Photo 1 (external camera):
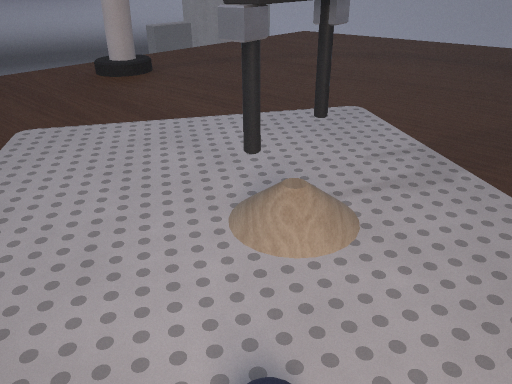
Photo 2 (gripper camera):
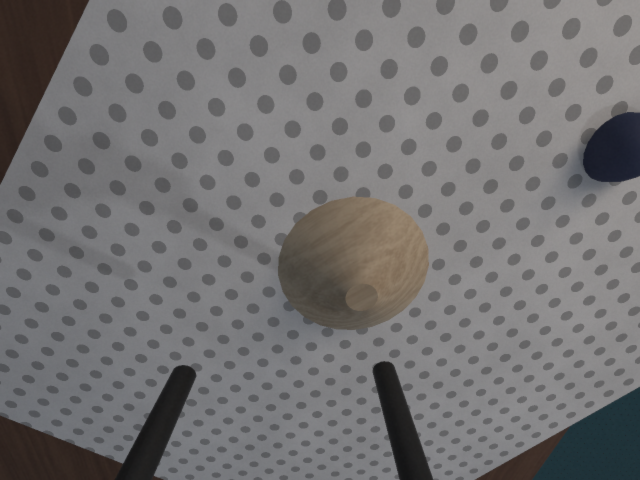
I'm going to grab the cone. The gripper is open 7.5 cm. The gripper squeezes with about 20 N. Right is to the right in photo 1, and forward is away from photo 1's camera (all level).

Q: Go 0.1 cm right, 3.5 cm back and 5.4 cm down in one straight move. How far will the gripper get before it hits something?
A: About 3.4 cm
